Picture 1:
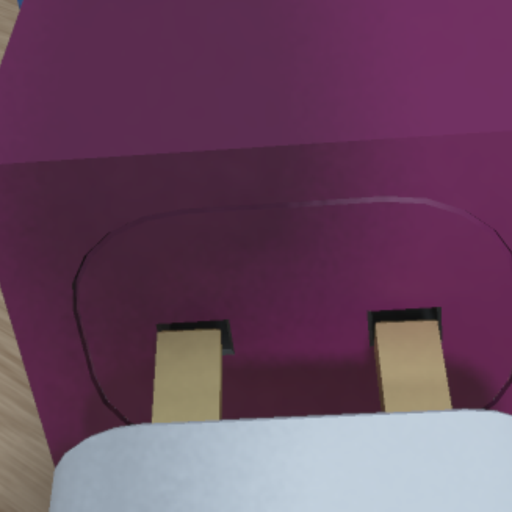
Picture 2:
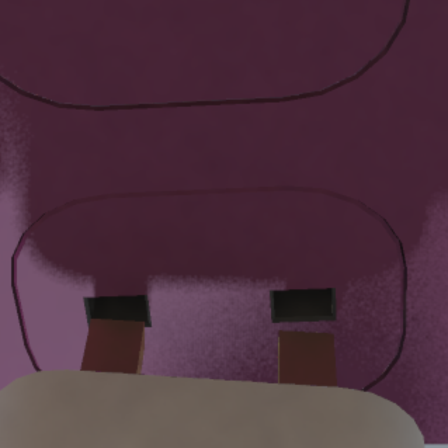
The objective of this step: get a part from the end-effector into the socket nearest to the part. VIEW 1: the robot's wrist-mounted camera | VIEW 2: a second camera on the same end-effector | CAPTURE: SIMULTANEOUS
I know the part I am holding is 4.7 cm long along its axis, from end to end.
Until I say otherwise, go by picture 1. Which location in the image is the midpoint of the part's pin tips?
[297, 334]

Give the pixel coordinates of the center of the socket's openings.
[300, 333]

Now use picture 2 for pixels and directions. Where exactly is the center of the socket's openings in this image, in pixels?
[210, 308]

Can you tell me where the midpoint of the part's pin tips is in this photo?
[211, 335]

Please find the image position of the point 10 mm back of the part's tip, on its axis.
[206, 405]

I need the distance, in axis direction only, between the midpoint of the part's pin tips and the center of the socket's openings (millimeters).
2.0

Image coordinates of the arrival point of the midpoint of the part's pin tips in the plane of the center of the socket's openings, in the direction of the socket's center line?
[211, 321]

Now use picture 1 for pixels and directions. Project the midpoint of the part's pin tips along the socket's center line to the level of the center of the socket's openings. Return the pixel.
[298, 319]

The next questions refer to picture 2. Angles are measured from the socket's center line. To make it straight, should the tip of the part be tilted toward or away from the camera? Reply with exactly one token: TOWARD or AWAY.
TOWARD

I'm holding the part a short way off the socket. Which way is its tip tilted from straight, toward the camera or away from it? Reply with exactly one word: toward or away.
away

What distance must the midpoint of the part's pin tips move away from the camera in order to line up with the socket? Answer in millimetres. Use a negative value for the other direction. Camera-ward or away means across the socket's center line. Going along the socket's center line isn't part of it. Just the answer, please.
-2.1

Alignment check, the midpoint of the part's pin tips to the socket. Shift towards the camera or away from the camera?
towards

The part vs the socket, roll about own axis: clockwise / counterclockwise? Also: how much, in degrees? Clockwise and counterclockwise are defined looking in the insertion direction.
5° clockwise

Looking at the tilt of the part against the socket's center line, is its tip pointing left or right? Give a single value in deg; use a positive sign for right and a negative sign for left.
3

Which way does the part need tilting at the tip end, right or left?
Left
